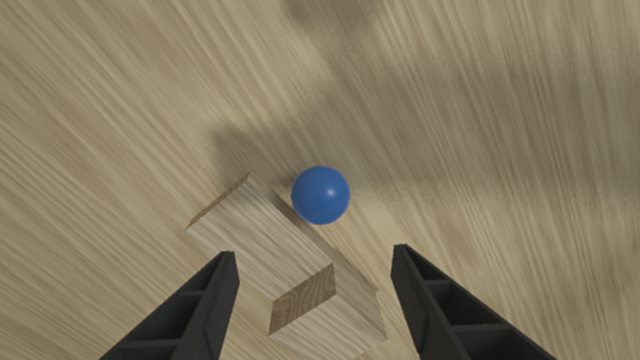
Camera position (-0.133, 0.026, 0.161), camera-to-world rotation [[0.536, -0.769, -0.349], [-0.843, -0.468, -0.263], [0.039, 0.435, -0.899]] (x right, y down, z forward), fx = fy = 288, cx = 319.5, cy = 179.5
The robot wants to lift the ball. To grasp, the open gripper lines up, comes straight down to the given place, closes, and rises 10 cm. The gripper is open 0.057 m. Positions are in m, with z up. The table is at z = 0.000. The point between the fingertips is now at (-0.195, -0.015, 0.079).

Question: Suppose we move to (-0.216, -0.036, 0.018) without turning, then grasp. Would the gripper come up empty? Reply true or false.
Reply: true

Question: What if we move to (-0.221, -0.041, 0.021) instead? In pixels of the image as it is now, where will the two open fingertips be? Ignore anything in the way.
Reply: (278, 244) and (372, 240)

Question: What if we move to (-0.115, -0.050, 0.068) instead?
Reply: (444, 128) and (609, 123)

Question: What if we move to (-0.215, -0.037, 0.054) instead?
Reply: (272, 276) and (387, 271)

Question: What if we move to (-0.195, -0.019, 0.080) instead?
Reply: (248, 273) and (401, 266)

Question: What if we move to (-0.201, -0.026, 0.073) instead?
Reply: (258, 279) and (399, 272)

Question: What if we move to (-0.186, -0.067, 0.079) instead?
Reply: (365, 302) and (504, 296)

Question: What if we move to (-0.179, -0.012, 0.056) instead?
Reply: (260, 199) and (396, 194)
